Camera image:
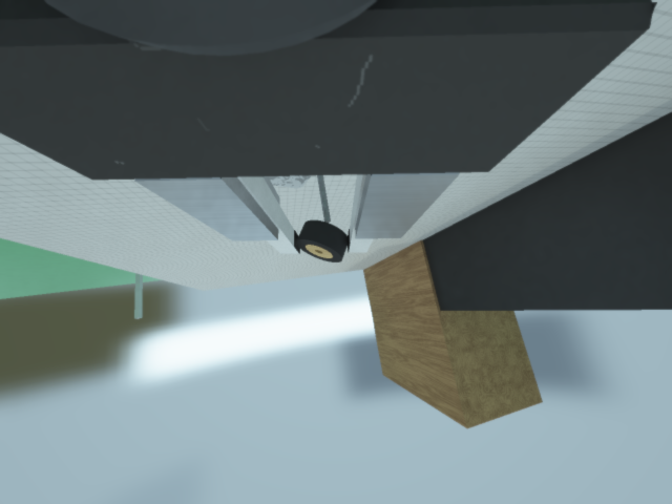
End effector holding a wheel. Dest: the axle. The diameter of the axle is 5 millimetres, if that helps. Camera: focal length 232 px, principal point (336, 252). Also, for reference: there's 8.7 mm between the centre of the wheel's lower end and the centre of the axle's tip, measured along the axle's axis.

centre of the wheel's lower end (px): (326, 232)
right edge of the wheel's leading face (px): (349, 239)
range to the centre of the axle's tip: 17.8 cm
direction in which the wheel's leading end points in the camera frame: [0.34, -0.88, 0.32]
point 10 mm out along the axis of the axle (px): (329, 234)
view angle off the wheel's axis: 67°
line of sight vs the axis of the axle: 70°
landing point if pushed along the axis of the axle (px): (325, 221)
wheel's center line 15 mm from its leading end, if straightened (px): (329, 251)
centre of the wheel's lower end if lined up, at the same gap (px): (329, 232)

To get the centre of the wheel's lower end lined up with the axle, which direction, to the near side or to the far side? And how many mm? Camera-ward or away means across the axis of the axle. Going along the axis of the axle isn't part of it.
Can't tell exactly from this view: probably between 5.0 mm to the near side and 5.0 mm to the far side. A closer look or another angle would help.

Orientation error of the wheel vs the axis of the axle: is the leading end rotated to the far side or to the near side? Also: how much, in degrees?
far side, 9°

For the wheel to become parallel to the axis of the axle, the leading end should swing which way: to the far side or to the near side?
near side

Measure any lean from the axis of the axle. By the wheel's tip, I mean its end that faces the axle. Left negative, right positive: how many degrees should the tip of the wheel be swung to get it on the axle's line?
-29°
